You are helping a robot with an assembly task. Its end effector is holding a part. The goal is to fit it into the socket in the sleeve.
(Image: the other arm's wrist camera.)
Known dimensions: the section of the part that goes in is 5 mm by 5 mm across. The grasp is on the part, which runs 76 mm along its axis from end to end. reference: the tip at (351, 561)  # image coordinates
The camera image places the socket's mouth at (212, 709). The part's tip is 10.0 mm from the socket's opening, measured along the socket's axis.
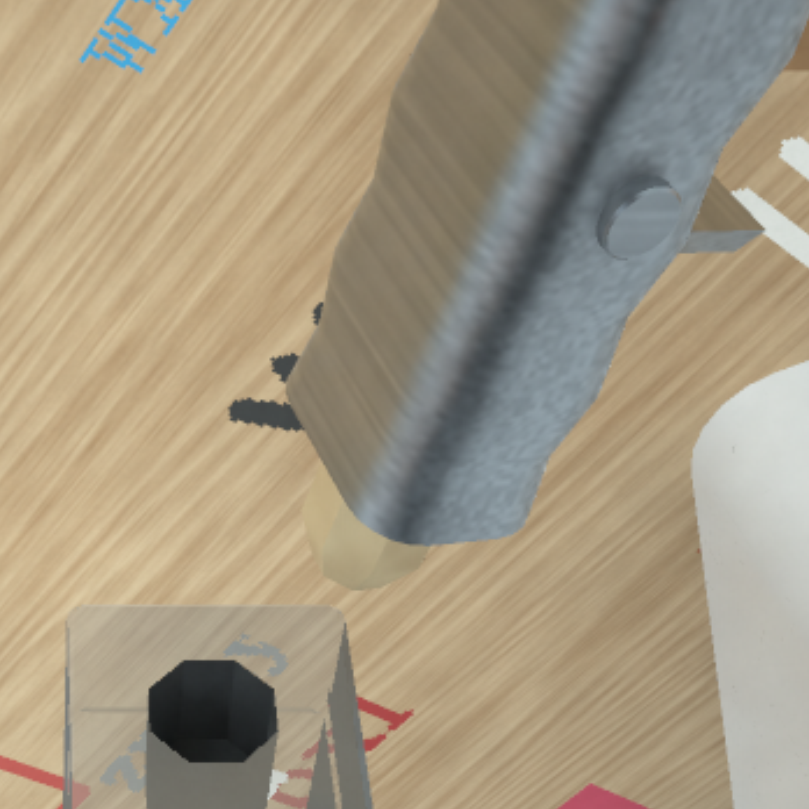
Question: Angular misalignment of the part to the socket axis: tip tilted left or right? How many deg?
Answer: left, 10°
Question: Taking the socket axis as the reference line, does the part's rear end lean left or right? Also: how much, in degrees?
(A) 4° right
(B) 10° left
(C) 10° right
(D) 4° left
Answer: C
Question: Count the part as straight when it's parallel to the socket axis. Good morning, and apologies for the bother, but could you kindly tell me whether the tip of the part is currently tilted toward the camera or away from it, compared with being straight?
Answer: Toward
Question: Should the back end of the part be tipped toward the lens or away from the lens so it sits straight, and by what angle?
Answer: Toward the lens, 3°
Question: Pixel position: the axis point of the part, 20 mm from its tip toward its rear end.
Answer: (563, 100)
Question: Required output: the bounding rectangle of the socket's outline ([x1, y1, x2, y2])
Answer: [148, 660, 277, 762]
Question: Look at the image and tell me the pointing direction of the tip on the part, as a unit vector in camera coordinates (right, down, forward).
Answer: [-0.19, 0.66, 0.73]
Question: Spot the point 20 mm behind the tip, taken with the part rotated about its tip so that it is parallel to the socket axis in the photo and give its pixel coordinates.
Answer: (440, 95)
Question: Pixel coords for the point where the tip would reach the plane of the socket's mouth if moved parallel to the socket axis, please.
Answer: (322, 713)
